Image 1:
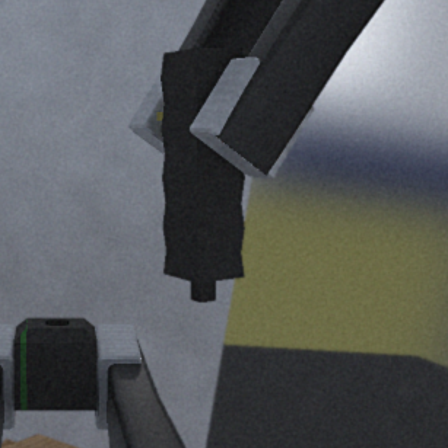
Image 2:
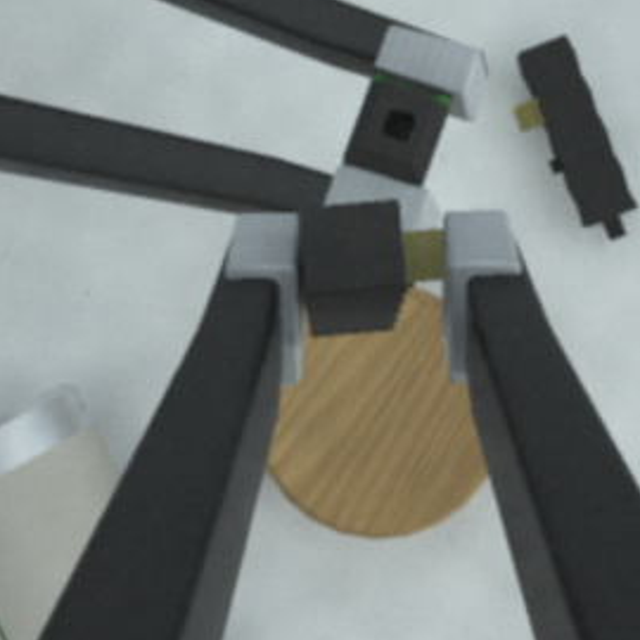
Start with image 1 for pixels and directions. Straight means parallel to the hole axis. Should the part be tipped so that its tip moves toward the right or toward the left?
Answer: Its tip should move toward the left.
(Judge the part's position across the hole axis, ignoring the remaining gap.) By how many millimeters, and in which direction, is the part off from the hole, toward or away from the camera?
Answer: 4.8 mm away from the camera
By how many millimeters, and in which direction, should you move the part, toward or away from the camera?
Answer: 4.8 mm toward the camera
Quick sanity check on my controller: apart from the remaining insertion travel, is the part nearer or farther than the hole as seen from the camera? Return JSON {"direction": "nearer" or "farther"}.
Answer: {"direction": "farther"}
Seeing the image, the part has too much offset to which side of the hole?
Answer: The right
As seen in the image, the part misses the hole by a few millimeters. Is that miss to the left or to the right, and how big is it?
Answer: To the right, 28.7 mm
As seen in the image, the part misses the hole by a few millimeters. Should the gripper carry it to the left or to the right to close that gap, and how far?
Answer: To the left, 28.7 mm
